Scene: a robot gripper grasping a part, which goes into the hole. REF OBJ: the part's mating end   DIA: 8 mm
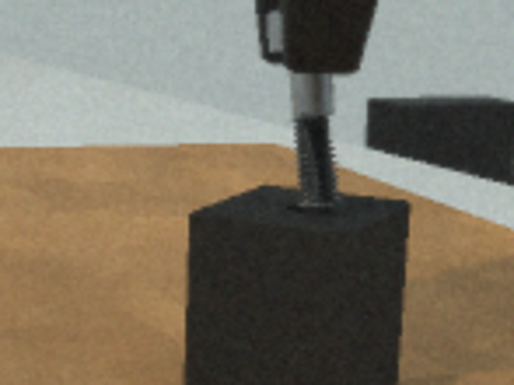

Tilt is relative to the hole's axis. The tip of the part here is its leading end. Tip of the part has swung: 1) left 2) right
2
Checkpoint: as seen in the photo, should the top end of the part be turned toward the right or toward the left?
right
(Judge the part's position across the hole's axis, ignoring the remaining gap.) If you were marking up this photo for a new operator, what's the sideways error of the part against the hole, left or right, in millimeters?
Right, 1.6 mm
